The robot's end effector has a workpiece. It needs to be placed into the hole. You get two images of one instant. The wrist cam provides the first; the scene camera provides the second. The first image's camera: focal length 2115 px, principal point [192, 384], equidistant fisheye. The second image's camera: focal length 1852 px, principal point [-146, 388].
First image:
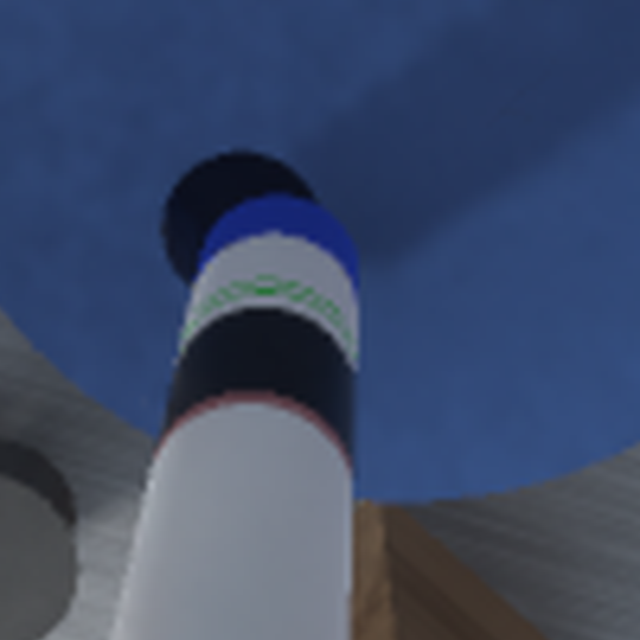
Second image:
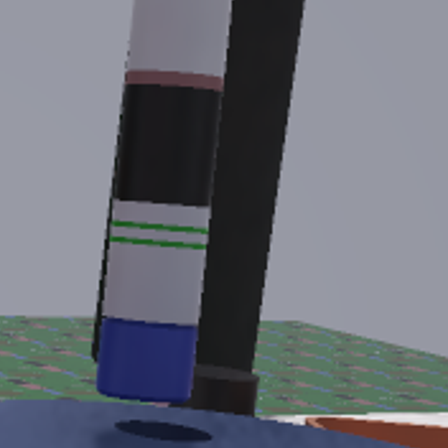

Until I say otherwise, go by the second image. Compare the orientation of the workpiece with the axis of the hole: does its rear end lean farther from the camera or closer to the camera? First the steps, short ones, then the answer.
If it were straight, the workpiece would be seen about 81° from end-on
It's seen about 84° from end-on
Its rear end leans 84 - 81 = 3° farther from the camera, so its leading end points closer to the camera
Final answer: farther
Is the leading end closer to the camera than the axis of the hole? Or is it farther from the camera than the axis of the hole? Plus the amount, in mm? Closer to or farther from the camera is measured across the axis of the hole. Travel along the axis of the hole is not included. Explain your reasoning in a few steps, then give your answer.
The second image: leading end at [142, 397], hole at [163, 431]
The first image: leading end at [279, 268], hole at [241, 229]
Let g be the gap along the axis, d the offset away from the second image's camera, and s the offset to the right in the second image
s ≈ -4.6 mm
In the second image it looks 5.5 mm out along the axis: 0.98 g + 0.18 d = 5.5
In the first image it looks 4.4 mm across the axis (right is positive): -0.82 d - 0.58 s = 4.4
Solving: g = 6.0 mm, d = -2.1 mm
Final answer: 2.1 mm closer
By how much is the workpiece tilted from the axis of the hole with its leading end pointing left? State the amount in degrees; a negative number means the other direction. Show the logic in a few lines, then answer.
Leading end at [142, 397]
50 mm back along its center line: [170, 119]
If it were straight, that would be at [178, 119]
The difference has a component of 7.9 px left
At about 5.72 px/mm, that's 7.9 / 5.72 = 1.4 mm
Its rear end leans asin(1.4 / 50) = 2° that way, so its leading end points right
Final answer: -2
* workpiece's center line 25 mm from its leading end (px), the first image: [269, 353]
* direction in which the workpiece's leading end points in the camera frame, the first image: [0.08, -0.38, 0.92]
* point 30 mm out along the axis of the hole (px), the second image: [185, 267]
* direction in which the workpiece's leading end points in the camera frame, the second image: [-0.08, 0.99, 0.11]
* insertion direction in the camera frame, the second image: [-0.10, 0.98, 0.18]
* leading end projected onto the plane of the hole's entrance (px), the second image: [138, 429]
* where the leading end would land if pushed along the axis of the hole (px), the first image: [280, 253]
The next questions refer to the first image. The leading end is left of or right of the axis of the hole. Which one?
right
